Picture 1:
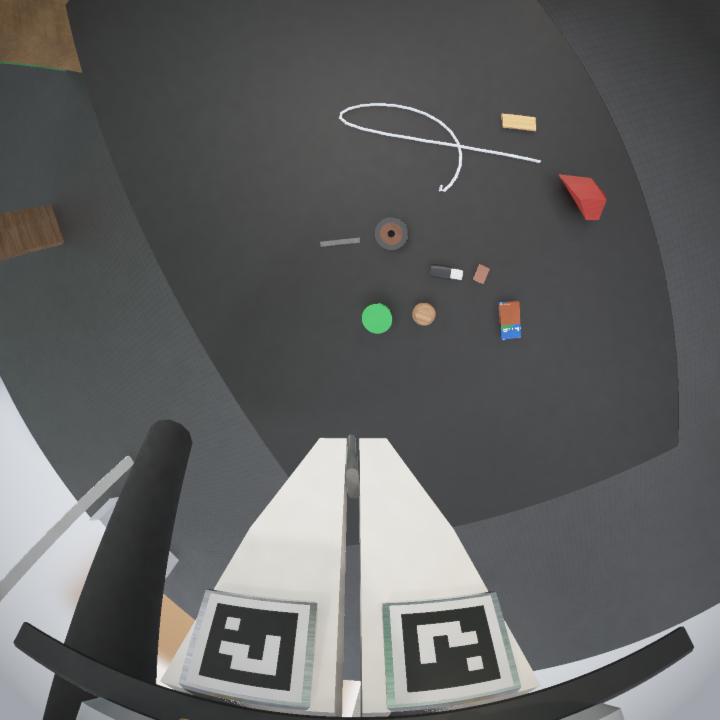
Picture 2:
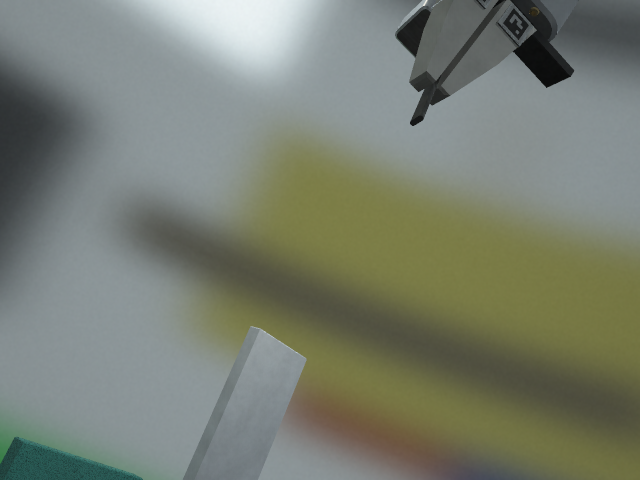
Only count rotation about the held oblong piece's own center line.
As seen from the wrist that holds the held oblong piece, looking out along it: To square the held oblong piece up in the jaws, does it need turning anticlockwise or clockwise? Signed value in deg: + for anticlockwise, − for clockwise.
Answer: -6
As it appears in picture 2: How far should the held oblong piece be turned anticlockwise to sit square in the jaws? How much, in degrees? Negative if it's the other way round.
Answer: 6
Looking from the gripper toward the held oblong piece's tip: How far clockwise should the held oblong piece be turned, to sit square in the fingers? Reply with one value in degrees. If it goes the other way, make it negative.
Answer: 6
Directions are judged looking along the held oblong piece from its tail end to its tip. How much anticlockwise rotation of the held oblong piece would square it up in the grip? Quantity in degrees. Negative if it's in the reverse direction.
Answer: -6
